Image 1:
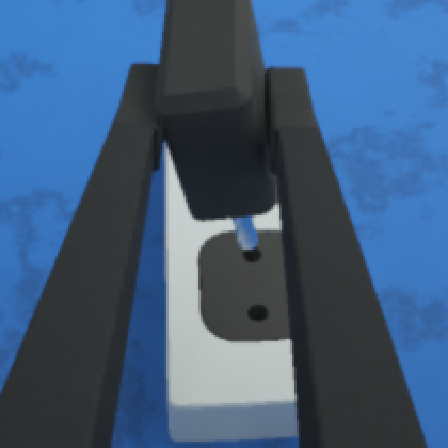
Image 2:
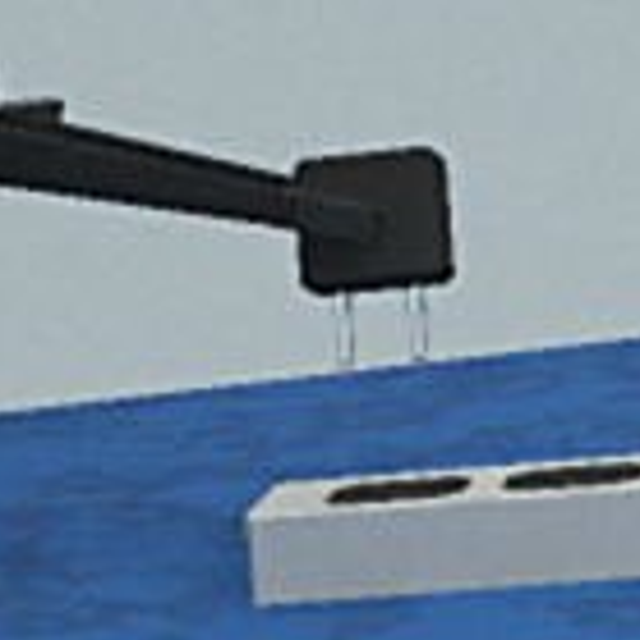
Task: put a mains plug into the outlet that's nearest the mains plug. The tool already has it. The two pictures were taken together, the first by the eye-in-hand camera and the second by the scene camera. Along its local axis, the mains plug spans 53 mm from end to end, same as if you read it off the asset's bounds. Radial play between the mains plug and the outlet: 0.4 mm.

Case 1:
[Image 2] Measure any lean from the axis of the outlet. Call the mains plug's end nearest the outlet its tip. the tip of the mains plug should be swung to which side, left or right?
right

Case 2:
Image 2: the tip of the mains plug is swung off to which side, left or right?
left

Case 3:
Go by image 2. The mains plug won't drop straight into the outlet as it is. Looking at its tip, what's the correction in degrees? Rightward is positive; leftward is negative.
+2°

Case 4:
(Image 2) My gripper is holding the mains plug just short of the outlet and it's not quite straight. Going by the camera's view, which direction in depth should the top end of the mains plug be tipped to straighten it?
Toward the camera

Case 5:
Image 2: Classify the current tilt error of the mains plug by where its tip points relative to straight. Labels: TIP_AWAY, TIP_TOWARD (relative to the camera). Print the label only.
TIP_TOWARD

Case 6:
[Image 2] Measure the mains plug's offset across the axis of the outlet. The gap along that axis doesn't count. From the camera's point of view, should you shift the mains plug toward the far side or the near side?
The near side

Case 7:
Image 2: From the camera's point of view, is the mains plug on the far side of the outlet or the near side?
The far side

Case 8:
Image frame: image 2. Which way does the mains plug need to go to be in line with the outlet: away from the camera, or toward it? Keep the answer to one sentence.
It needs to go toward the camera.
